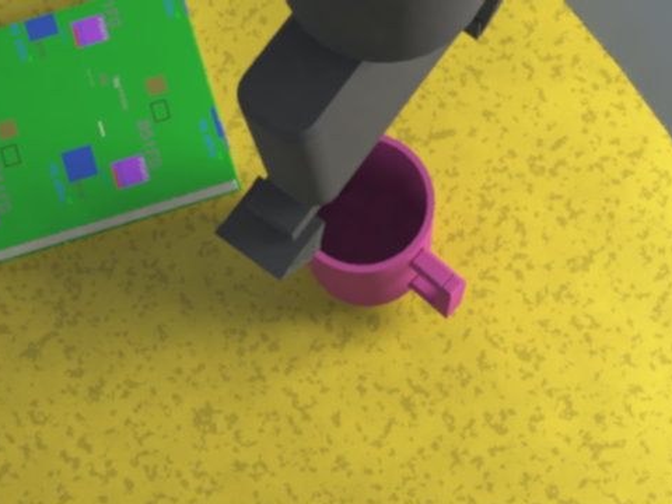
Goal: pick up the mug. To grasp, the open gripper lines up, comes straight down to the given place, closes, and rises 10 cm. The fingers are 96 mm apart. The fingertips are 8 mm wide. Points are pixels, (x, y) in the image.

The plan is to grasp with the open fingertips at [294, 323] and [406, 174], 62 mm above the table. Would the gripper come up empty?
Yes
